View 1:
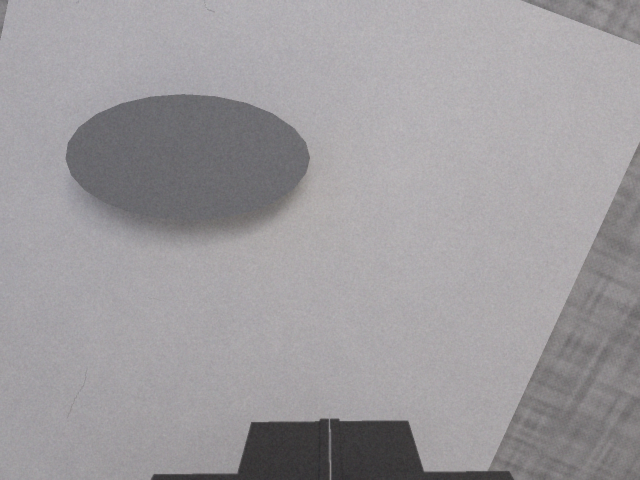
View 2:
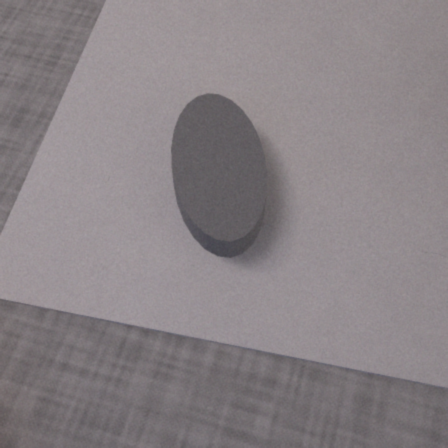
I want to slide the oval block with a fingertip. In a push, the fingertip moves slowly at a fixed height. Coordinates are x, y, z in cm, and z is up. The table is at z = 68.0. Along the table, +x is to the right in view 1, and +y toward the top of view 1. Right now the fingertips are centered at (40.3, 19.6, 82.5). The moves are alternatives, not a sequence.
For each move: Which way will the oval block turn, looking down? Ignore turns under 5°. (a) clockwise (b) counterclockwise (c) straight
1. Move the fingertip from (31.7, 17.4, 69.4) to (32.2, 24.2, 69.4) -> a
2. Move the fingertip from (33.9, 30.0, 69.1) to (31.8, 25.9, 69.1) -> b
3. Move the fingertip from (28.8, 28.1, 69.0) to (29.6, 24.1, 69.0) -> b
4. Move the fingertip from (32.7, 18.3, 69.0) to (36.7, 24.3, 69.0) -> b
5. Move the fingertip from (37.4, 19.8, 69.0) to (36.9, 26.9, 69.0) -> b
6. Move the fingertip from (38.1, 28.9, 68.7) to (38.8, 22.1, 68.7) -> a
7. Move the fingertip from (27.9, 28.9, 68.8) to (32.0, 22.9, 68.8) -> b
